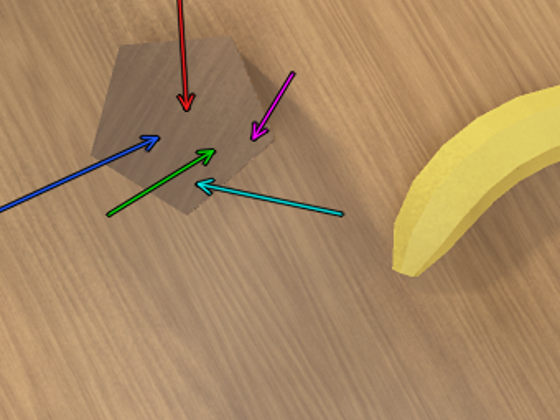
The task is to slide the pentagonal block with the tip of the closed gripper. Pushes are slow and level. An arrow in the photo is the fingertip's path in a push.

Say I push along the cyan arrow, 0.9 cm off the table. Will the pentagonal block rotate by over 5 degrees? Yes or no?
Yes
